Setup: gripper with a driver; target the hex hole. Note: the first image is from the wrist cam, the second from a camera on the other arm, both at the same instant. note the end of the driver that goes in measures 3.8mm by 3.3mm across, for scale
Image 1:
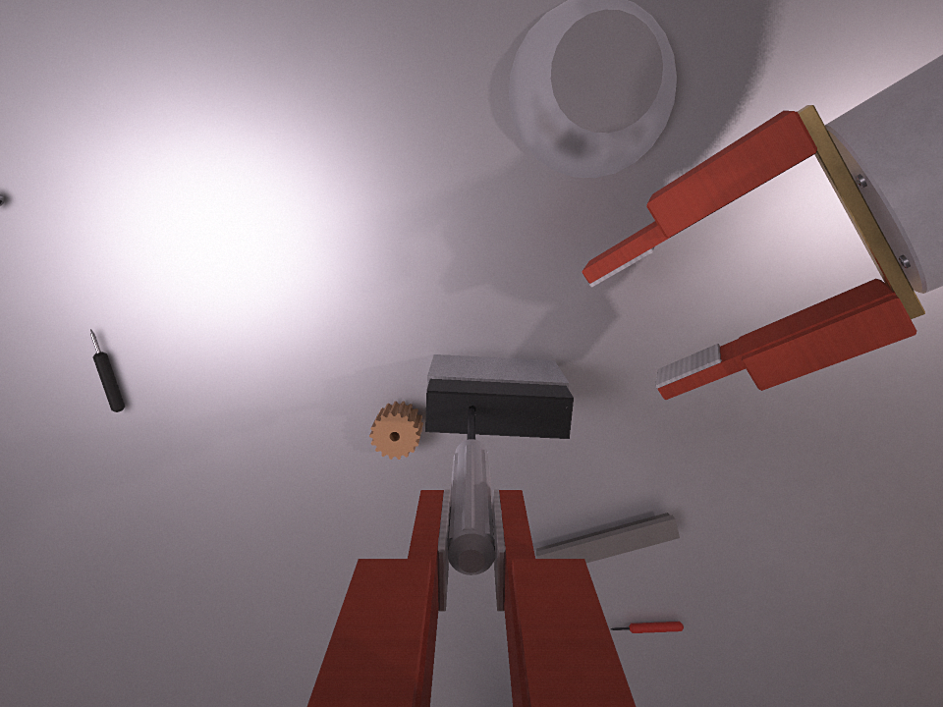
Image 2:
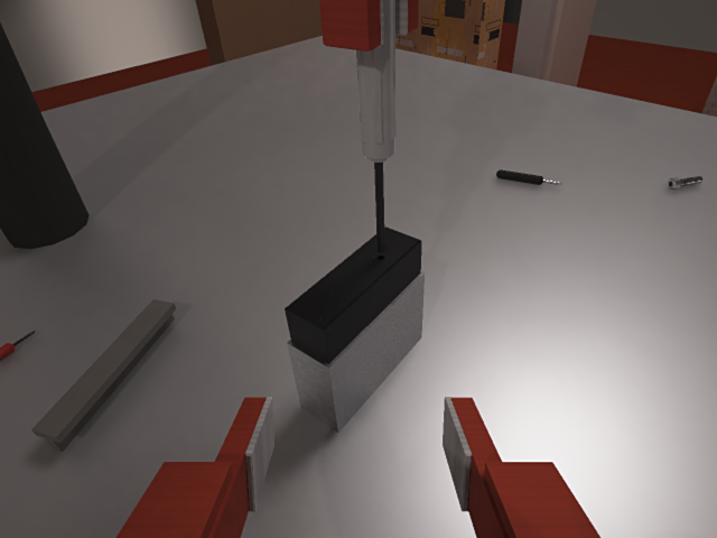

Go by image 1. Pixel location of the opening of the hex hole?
(472, 408)
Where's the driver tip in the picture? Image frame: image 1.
(471, 411)
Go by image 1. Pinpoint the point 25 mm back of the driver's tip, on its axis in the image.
(471, 430)
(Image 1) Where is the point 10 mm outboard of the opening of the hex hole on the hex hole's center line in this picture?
(472, 415)
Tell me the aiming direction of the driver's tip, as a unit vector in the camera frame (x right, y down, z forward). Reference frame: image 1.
[0.00, -0.23, 0.97]
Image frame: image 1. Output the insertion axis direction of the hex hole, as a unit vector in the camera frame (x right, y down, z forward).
[0.00, -0.23, 0.97]
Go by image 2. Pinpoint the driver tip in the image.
(381, 251)
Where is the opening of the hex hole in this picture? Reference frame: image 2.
(380, 257)
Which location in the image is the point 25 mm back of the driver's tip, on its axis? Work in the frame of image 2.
(379, 206)
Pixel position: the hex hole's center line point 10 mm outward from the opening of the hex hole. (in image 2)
(380, 240)
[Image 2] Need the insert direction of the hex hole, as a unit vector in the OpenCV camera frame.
[0.05, 0.78, 0.63]
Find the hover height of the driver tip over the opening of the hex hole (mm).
3.5 mm
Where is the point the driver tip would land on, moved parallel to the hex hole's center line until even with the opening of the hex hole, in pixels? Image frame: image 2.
(381, 257)
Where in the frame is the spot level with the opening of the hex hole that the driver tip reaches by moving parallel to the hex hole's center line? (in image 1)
(471, 409)
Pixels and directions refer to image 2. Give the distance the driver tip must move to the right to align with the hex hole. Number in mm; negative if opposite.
-0.3
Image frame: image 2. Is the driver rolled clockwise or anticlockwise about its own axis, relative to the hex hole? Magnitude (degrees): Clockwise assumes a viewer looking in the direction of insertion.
Unclear from this view: probably between 18° clockwise and 15° anticlockwise. A closer look or another angle would help.
